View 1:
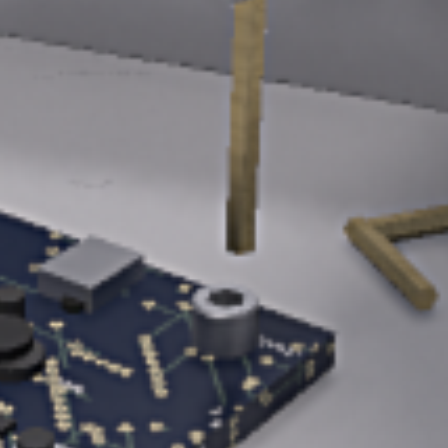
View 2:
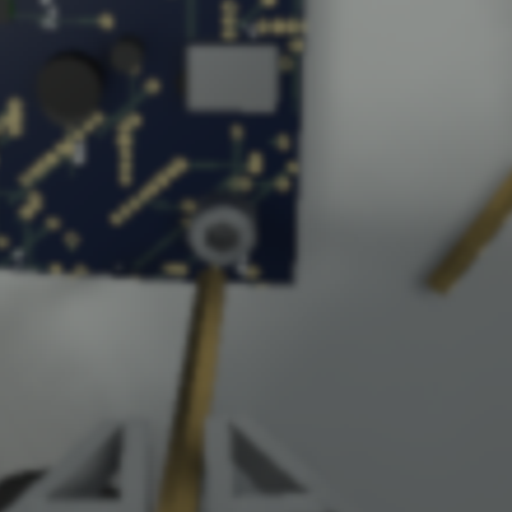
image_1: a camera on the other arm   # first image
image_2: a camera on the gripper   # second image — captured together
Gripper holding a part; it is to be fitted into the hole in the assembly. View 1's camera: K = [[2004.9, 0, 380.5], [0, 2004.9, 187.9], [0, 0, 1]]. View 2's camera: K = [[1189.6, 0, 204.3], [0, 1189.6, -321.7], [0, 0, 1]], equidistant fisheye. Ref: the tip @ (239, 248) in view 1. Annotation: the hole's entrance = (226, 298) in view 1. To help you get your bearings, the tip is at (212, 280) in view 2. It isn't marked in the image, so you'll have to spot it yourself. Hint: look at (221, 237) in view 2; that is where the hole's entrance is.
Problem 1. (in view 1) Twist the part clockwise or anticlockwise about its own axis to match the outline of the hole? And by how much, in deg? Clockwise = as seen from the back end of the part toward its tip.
Unclear from this view: probably between 14 deg clockwise and 22 deg anticlockwise. A closer look or another angle would help.
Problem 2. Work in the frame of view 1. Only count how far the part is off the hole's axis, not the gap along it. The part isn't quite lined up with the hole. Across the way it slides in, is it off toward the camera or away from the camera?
toward
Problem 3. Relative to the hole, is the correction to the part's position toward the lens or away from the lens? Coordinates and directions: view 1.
Away from the lens
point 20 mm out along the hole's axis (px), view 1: (232, 137)
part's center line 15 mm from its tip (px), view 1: (245, 125)
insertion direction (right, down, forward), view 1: [-0.07, 0.89, 0.45]
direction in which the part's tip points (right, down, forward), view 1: [-0.07, 0.89, 0.45]
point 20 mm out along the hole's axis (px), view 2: (211, 319)
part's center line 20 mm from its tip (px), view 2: (198, 372)
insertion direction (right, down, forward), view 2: [0.06, 0.02, 1.00]
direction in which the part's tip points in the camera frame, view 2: [0.07, 0.01, 1.00]
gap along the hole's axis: 7.3 mm
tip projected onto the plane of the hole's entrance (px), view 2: (215, 252)
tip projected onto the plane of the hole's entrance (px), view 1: (237, 306)
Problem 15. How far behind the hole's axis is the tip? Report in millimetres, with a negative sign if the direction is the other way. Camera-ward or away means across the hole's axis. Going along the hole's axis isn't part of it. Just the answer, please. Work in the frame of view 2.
2.1
